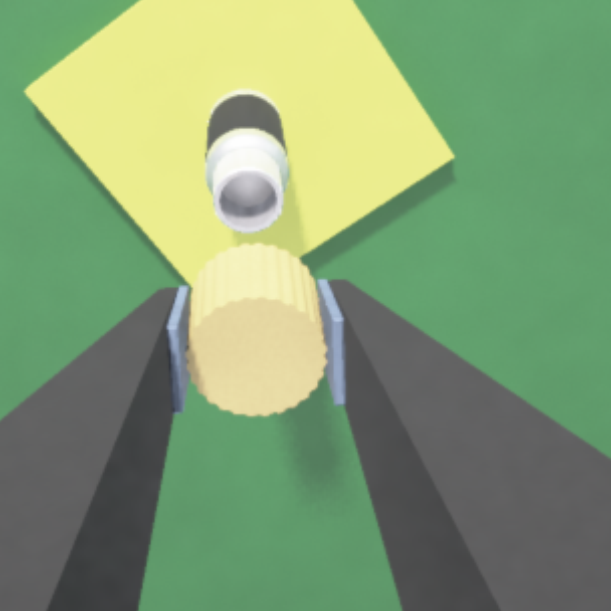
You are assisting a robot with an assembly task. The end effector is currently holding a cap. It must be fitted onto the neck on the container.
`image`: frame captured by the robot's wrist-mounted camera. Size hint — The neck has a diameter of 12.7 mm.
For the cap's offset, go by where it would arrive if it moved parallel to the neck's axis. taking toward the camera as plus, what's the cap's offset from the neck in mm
-4.2 mm
